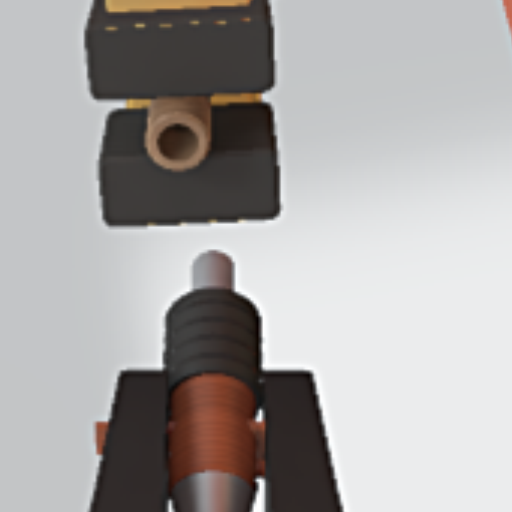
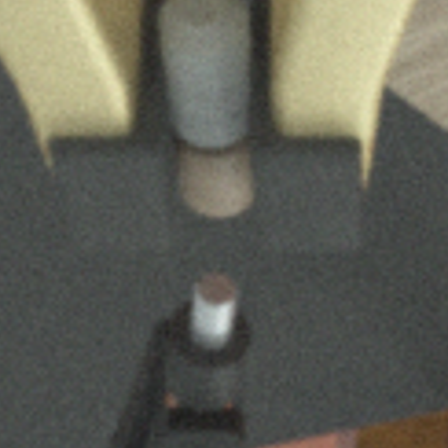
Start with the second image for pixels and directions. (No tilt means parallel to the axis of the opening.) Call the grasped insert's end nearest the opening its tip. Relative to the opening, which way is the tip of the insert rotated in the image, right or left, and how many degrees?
Right, 8 degrees
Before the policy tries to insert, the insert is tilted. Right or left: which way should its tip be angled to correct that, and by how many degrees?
Left, 8 degrees
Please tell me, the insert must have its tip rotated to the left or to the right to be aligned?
To the left.
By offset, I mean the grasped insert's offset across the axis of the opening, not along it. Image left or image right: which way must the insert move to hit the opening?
Image right
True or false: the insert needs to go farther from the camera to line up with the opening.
False
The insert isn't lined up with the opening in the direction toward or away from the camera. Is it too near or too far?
Too far
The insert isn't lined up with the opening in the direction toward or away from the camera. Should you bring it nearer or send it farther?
Nearer
